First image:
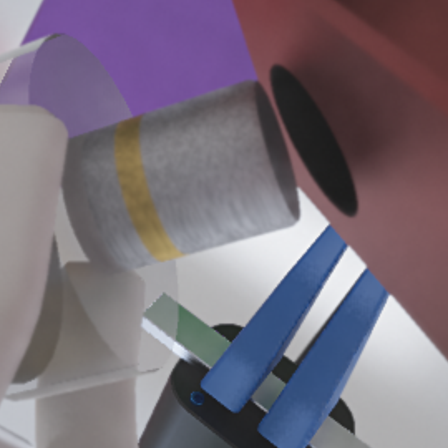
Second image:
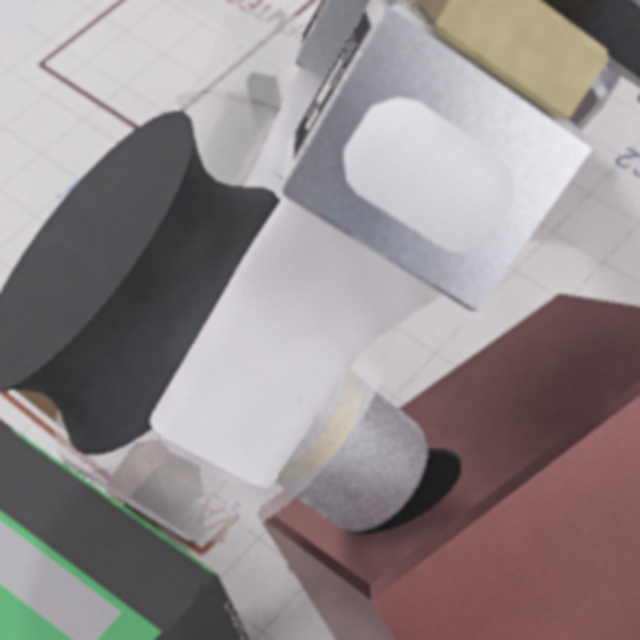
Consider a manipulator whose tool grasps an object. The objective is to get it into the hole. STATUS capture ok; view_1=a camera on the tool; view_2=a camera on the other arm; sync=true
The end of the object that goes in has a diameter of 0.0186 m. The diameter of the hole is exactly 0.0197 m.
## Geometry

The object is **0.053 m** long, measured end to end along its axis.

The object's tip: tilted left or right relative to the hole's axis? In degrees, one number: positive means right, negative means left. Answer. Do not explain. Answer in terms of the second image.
20

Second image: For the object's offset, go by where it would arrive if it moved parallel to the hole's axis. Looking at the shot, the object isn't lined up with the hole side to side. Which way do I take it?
Right

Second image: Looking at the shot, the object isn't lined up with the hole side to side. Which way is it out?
Left

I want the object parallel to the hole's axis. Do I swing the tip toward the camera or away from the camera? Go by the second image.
toward
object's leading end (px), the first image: (278, 150)
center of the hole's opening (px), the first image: (312, 141)
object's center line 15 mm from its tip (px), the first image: (162, 185)
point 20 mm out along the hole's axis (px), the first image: (161, 217)
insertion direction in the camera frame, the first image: [0.89, -0.45, 0.00]
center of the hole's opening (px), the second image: (399, 489)
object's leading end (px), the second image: (380, 477)
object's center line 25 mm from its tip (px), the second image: (254, 382)
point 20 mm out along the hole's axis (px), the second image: (337, 377)
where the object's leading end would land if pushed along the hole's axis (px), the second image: (391, 497)
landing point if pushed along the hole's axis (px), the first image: (306, 136)

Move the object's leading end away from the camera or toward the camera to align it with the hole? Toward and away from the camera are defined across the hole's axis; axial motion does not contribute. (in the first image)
toward

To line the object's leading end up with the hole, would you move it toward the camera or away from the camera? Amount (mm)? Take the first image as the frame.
1.6 mm toward
